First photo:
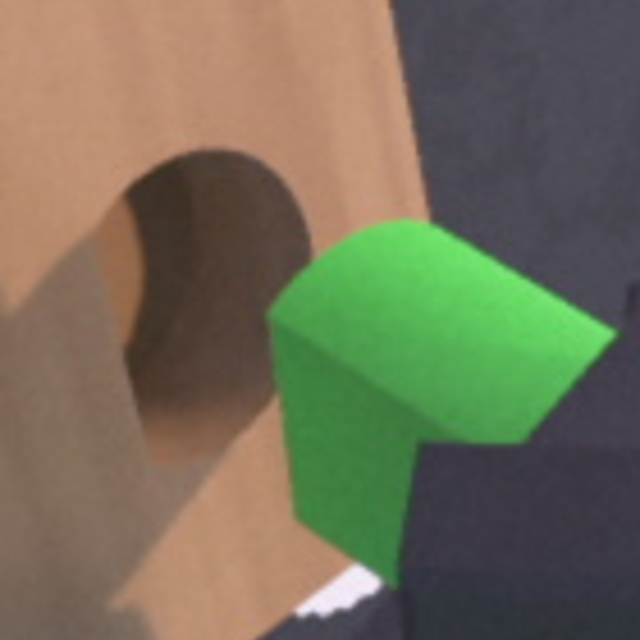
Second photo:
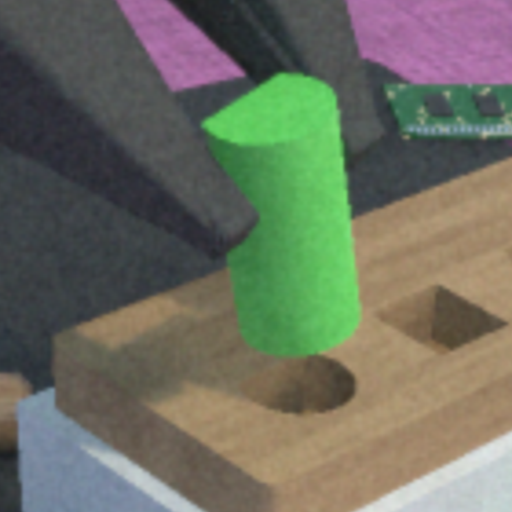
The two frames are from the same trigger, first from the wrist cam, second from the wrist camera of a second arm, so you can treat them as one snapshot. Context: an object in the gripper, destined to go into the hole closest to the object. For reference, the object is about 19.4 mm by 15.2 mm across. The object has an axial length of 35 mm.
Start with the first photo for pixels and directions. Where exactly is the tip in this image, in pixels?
(352, 372)
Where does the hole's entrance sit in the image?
(193, 309)
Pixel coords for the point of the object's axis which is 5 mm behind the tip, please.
(413, 411)
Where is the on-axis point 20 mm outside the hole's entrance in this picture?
(436, 398)
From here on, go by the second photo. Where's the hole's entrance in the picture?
(297, 381)
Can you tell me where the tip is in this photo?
(299, 319)
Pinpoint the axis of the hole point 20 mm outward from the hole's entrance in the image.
(304, 268)
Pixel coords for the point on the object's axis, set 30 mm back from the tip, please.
(274, 144)
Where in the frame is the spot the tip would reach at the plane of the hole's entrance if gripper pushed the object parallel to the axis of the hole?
(295, 386)
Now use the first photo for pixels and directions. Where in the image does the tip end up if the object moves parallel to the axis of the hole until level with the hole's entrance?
(210, 320)
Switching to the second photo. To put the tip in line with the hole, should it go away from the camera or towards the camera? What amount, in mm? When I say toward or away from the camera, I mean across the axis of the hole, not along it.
Away, 1.7 mm
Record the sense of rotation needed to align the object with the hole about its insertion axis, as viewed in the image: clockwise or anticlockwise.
clockwise
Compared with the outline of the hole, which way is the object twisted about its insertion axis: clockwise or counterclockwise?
It's twisted counterclockwise.
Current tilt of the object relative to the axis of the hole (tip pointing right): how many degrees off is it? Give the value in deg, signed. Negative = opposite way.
10.1
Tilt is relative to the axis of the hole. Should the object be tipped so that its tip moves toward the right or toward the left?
Its tip should move toward the left.
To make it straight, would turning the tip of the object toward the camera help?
Yes
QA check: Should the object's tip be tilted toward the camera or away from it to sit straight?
The tip should be tilted 5.6° toward the camera.
